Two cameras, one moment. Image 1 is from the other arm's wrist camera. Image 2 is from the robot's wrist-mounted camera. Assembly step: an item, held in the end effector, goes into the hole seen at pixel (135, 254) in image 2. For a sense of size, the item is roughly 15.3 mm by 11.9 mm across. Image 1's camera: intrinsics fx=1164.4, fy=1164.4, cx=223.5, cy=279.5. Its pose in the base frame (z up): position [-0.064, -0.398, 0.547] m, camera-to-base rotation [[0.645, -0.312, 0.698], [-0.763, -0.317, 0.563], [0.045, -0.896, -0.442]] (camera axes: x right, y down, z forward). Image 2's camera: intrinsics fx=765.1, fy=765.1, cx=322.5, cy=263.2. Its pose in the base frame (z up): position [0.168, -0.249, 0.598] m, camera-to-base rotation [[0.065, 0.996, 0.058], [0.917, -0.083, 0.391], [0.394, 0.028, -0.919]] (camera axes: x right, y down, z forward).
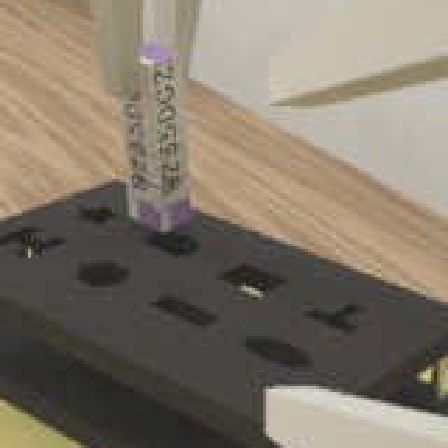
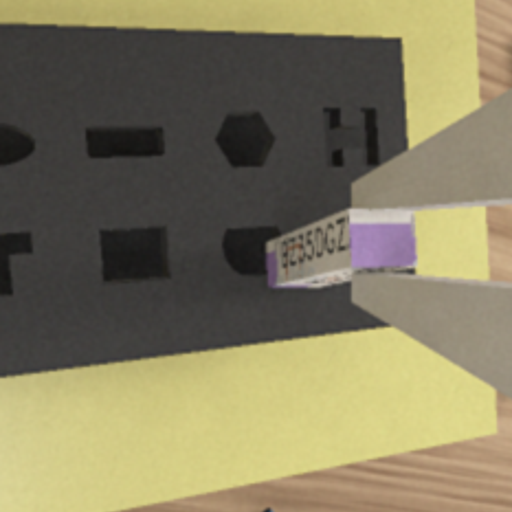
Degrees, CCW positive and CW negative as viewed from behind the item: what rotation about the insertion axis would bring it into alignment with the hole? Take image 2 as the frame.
4°

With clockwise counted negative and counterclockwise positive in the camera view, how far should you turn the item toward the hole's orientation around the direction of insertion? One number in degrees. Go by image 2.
+4°

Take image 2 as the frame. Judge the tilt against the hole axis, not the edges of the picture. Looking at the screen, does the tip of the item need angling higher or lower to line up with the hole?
Higher

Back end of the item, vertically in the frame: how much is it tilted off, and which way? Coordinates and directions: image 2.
8°, up

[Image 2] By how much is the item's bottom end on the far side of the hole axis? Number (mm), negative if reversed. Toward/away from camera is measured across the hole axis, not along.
42

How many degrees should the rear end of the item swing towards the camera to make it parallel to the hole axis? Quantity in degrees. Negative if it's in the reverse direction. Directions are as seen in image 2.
-1
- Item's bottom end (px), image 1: (160, 217)
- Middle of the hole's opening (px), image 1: (251, 278)
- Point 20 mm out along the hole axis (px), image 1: (255, 213)
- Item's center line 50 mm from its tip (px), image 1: (148, 64)
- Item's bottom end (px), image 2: (294, 264)
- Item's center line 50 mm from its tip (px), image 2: (376, 240)
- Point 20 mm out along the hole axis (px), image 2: (149, 256)
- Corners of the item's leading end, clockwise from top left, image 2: (266, 242), (319, 243), (321, 286), (268, 287)
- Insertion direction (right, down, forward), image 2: [-0.39, -0.03, 0.92]
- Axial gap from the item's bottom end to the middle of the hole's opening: 4 mm
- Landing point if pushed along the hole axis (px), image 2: (288, 264)
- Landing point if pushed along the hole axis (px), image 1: (160, 229)

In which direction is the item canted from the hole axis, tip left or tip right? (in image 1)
Right

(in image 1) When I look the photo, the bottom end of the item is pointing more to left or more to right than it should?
right
